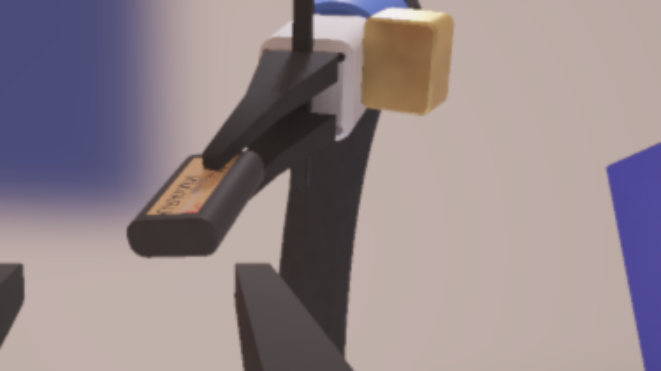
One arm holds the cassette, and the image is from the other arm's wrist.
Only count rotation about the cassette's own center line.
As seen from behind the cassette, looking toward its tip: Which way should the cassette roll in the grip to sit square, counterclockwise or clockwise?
Counterclockwise
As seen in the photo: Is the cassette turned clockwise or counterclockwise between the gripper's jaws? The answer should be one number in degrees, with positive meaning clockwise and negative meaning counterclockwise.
-9
